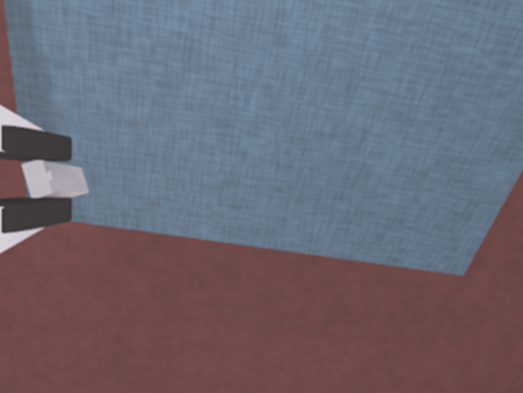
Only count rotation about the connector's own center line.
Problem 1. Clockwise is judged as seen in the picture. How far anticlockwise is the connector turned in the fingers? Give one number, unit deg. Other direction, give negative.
+17.6
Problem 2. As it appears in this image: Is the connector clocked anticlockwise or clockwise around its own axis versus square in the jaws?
Anticlockwise
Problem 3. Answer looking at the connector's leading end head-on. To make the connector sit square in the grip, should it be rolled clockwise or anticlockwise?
Anticlockwise
